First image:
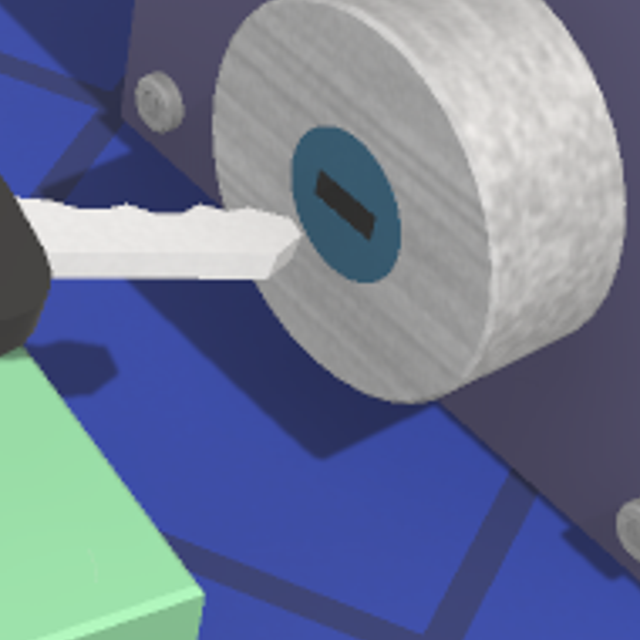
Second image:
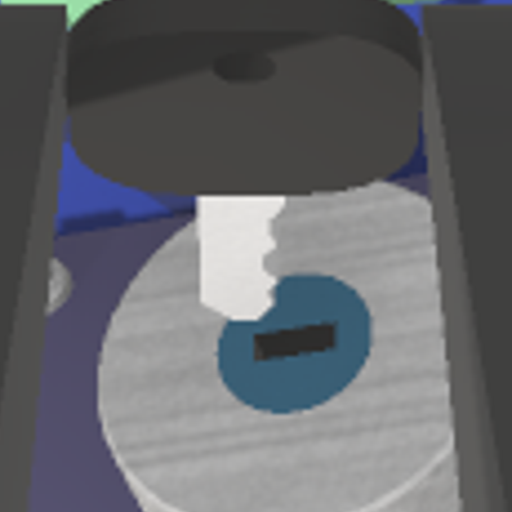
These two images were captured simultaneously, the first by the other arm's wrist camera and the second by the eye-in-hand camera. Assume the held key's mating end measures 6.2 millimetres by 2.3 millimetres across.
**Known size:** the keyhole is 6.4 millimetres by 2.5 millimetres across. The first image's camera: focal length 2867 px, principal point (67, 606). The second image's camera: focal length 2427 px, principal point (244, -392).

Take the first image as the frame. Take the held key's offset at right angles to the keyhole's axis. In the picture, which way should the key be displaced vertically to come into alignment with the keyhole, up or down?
Up
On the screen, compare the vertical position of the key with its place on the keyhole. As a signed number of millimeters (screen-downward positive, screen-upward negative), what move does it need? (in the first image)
-0.7 mm
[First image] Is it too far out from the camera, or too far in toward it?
Too far in toward the camera, 2.2 mm.
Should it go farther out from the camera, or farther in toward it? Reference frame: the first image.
Farther out from the camera, 2.2 mm.
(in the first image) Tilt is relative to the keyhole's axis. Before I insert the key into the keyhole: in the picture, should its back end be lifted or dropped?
Dropped
